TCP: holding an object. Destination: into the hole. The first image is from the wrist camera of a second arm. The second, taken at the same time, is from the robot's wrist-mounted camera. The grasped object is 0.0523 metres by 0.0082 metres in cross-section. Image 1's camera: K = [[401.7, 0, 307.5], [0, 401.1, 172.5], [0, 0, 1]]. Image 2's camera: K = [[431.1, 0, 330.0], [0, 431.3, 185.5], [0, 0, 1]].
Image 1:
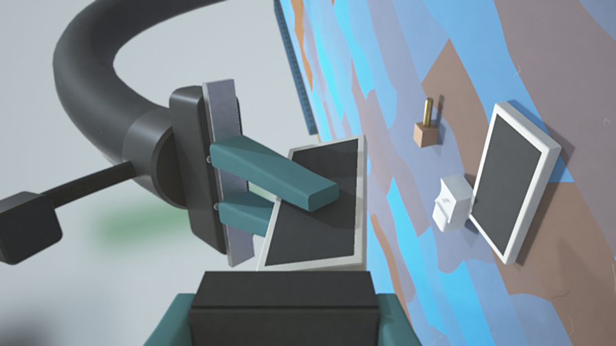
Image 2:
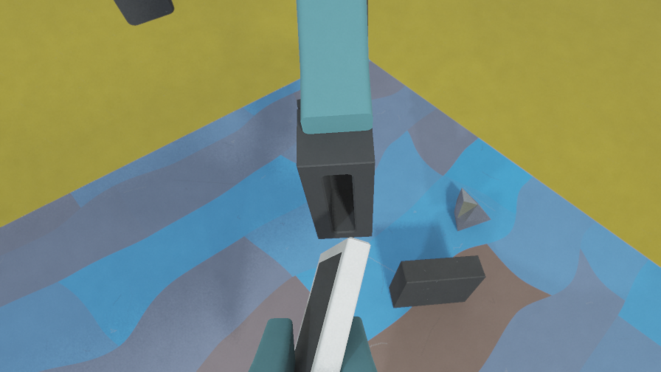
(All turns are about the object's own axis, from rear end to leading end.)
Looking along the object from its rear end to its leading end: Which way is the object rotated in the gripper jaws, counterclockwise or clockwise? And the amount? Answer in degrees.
13 degrees clockwise

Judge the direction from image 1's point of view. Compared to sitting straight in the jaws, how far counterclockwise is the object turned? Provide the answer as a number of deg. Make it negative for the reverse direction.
13

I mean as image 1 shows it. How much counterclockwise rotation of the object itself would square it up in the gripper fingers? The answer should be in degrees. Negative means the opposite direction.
-13

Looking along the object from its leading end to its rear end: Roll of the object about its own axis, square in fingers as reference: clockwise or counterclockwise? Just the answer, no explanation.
counterclockwise
